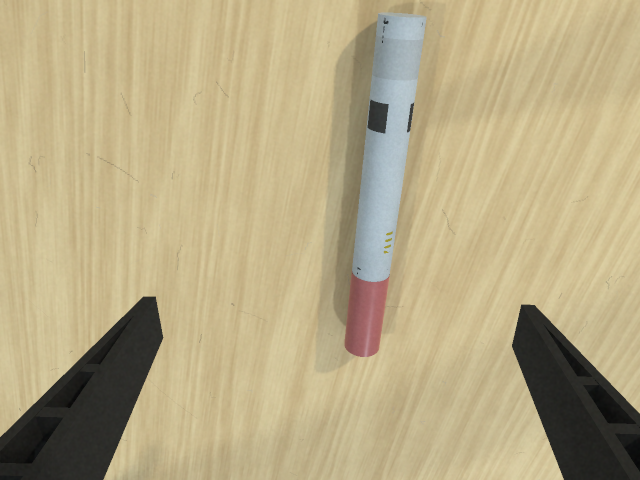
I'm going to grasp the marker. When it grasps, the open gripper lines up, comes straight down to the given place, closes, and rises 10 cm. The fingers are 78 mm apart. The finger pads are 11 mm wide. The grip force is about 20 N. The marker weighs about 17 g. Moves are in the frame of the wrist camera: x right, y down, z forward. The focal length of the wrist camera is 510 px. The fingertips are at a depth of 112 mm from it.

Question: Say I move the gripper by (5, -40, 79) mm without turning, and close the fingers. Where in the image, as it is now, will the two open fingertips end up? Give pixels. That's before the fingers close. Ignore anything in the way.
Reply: (239, 178) and (448, 180)

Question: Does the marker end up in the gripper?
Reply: No.

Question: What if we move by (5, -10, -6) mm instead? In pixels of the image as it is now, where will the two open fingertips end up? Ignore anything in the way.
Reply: (176, 274) and (555, 281)

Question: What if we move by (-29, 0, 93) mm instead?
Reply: (160, 282) and (353, 286)

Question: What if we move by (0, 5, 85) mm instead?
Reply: (228, 297) and (430, 301)

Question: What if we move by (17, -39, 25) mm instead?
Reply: (251, 161) and (543, 164)

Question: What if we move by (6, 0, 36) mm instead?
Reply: (219, 298) and (488, 304)

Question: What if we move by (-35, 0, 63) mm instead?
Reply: (114, 289) and (341, 294)

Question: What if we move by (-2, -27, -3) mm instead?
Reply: (145, 194) and (512, 199)
